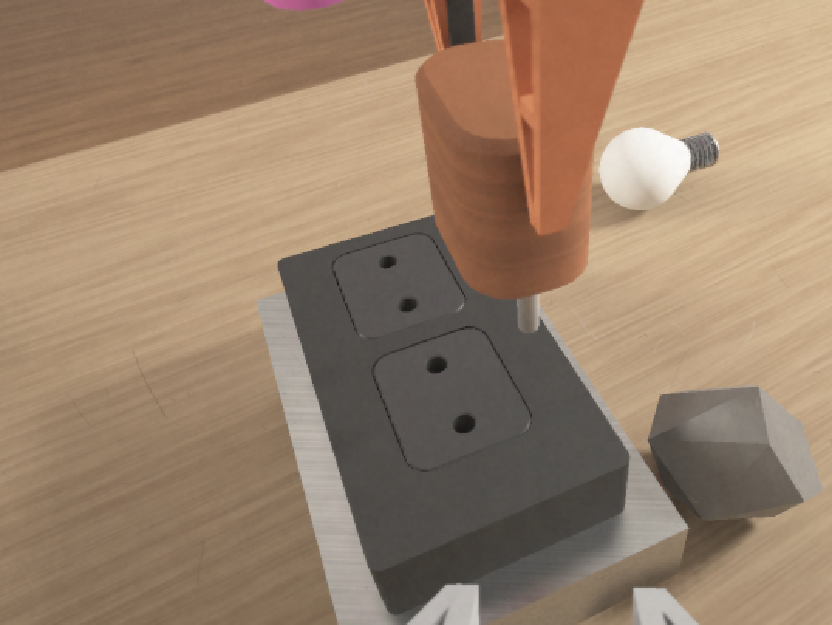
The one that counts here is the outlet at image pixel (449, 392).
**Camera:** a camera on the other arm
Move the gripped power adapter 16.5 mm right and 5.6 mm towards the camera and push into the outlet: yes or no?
No. That move goes the wrong way. Roll the gripped power adapter 2.2° counterclockwise, as seen from its top. Move the gripped power adapter 16.5 mm left and 5.6 mm towards the camera. Then slide it straight in.
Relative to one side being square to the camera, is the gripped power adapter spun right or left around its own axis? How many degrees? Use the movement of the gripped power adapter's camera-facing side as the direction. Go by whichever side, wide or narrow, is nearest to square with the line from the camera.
right, 19.1°
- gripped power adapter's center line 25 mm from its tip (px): [507, 204]
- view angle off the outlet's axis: 39.5°
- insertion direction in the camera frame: [0.02, 0.72, 0.69]
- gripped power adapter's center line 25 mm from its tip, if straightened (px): [504, 203]
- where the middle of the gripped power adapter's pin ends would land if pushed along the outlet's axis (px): [517, 364]
